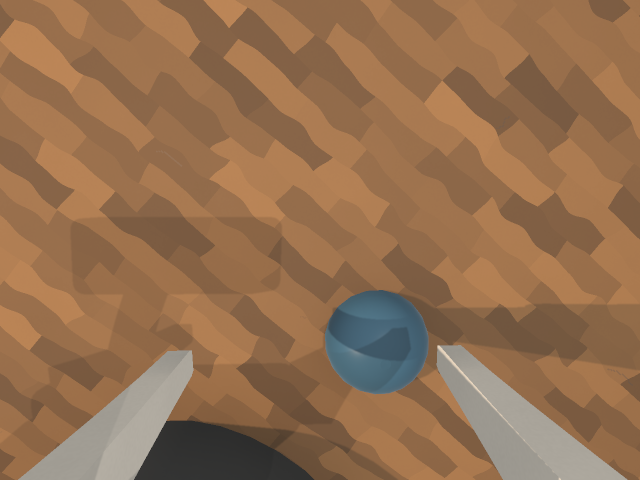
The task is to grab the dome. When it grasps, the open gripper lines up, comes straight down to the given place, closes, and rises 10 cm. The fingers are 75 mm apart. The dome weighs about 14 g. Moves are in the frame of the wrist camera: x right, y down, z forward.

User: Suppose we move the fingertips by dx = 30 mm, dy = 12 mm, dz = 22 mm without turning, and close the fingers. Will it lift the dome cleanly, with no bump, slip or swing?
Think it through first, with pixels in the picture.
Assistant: Open fingertips: (295, 373) and (498, 369)
Their height above the table: 26 mm
Way in: clear.
Between the pads: nothing. They close 3 mm short of it.
Answer: No
